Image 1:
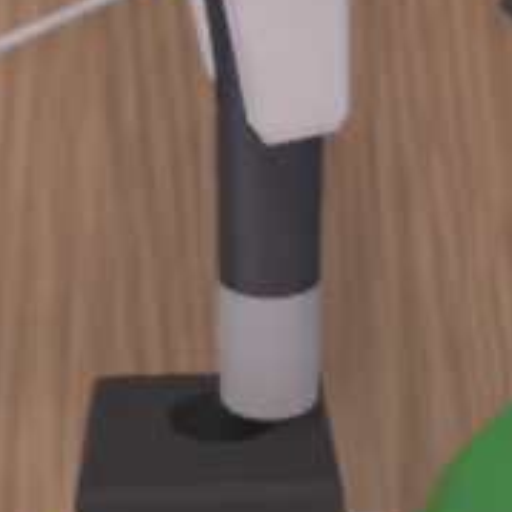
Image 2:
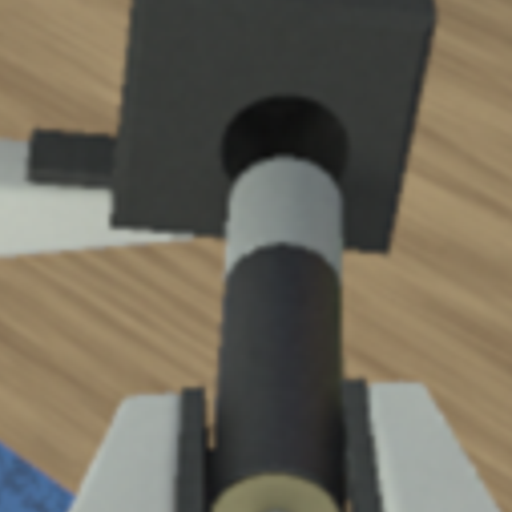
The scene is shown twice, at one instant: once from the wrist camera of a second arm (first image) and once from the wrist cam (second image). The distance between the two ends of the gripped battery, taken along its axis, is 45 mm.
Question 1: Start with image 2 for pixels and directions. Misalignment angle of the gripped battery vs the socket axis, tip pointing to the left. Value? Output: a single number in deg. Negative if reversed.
-3

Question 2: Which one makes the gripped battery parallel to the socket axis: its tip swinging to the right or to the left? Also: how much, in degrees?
3° left

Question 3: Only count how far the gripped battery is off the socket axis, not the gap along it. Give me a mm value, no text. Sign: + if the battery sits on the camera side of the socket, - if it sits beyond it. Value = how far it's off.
-4.9

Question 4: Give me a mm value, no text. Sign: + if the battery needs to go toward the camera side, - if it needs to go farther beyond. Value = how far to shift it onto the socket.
4.9
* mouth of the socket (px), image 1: x=224, y=415
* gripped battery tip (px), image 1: x=268, y=397
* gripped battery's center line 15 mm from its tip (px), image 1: x=269, y=270
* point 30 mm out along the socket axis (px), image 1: x=218, y=143
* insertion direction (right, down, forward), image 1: [0.01, 0.89, 0.47]
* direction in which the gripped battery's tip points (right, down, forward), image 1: [0.01, 0.86, 0.51]
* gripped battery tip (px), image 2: x=285, y=204
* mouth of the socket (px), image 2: x=284, y=151
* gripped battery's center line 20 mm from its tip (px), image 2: x=281, y=330
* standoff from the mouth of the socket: 0.0017 m
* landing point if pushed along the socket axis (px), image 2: x=285, y=195
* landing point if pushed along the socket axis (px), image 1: x=268, y=411
